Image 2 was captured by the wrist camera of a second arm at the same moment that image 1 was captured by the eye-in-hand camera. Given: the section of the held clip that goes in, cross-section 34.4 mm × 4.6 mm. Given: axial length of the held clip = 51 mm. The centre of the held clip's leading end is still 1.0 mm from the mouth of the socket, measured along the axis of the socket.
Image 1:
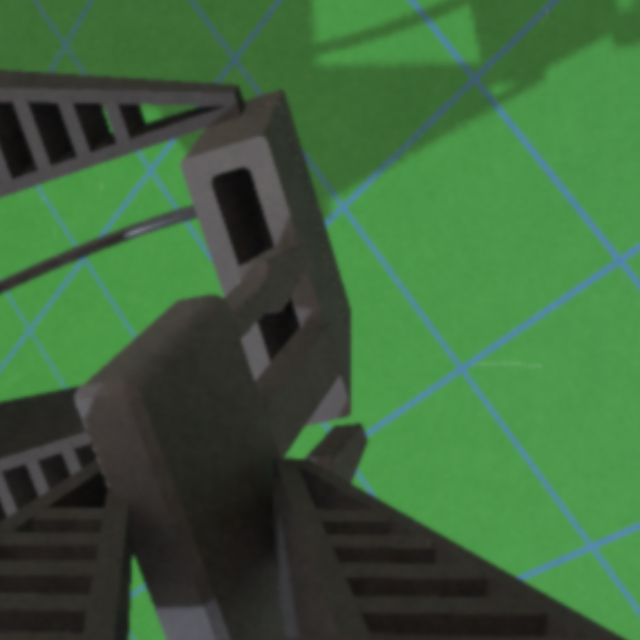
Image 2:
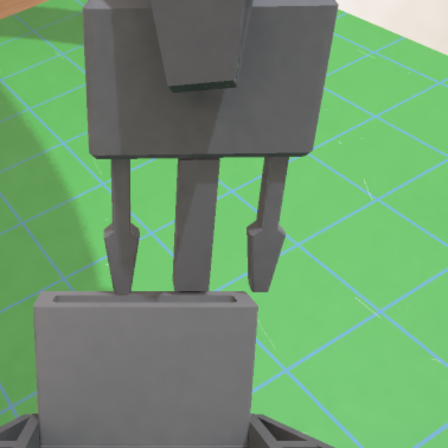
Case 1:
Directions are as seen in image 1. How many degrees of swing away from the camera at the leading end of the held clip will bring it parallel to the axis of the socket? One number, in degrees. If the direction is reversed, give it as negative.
6

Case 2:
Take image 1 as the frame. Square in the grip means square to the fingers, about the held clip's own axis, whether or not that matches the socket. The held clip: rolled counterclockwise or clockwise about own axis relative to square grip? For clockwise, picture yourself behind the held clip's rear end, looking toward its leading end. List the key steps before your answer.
Across its leading end, its midline runs from (289, 242) to (353, 445)
Square in the fingers, that would run from (330, 242) to (315, 442)
So it's rolled about 21° counterclockwise
Answer: counterclockwise

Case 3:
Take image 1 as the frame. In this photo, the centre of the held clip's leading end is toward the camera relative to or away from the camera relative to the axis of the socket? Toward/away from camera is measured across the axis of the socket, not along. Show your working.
Image 1: leading end at (322, 346), socket at (268, 291)
Image 2: leading end at (190, 287), socket at (144, 298)
Let g be the gap along the axis, d the offset away from image 1's camera, and s the offset to the right in image 1
s ≈ 8.4 mm
In image 1 it looks 5.8 mm out along the axis: 0.33 g + 0.94 d - 0.08 s = 5.8
In image 2 it looks 2.3 mm out along the axis: 0.97 g - 0.09 d + 0.23 s = 2.3
Solving: g = 1.0 mm, d = 6.5 mm
Answer: away

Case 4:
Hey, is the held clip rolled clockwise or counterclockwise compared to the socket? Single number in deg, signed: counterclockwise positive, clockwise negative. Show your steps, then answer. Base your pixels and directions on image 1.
Across its leading end, its midline runs from (289, 242) to (353, 445)
Matched to the socket, that would run from (289, 242) to (353, 445)
So it's rolled about 0°
Answer: 0
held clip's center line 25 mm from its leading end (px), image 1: (257, 434)
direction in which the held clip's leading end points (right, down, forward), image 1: [0.44, -0.37, 0.82]
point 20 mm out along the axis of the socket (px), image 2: (145, 193)
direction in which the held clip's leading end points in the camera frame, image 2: [0.01, 0.83, 0.56]
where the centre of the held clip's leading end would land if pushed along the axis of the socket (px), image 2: (190, 292)
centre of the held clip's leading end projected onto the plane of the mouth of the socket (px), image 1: (322, 344)
